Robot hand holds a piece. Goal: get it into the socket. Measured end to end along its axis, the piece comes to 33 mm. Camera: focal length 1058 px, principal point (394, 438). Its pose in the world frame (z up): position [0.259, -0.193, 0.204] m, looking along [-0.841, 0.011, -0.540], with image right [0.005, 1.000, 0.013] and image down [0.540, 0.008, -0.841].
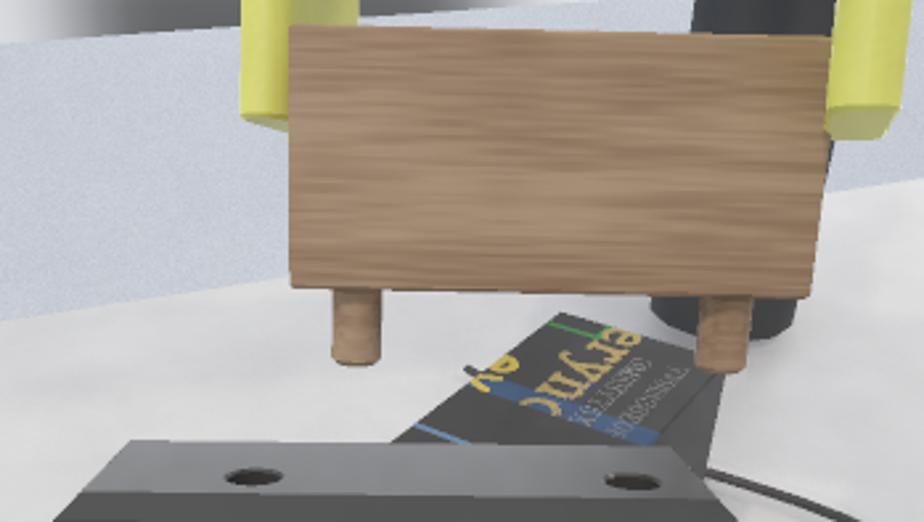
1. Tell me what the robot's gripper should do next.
Shift the piece 9 mm to the left and 8 mm toward the viewer. Then slide it straight in.

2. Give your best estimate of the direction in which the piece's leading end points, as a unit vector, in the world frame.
[0.29, -0.01, -0.96]

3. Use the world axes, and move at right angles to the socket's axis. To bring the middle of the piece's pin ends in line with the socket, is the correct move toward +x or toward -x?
+x

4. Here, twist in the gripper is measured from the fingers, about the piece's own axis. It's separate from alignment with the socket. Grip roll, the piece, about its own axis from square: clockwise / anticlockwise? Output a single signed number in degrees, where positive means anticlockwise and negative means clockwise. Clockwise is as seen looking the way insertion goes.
21.2

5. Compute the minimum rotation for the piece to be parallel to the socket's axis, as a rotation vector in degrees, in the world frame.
[1, -1, 0]

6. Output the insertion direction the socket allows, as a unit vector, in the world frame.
[0.30, 0.00, -0.95]
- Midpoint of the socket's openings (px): (443, 479)
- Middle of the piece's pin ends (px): (538, 366)
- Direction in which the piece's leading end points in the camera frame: [-0.02, 0.96, 0.27]
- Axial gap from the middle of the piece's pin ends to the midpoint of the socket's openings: 10 mm
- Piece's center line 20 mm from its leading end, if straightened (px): (547, 171)
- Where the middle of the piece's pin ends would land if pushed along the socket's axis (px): (533, 460)
